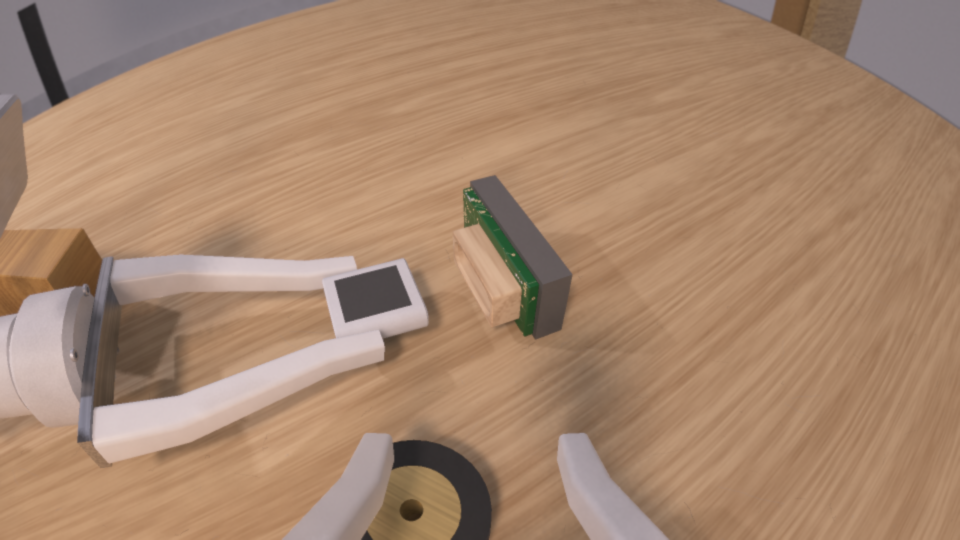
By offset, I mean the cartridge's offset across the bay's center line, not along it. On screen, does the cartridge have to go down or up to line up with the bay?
Down

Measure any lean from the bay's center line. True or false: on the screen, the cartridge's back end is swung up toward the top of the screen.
True

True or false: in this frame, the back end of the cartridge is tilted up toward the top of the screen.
True

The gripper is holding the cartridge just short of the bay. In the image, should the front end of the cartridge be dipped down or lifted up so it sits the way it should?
up

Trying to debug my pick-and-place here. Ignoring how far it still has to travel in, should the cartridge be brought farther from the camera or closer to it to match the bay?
Closer

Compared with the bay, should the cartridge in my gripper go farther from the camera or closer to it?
It should go closer to the camera.
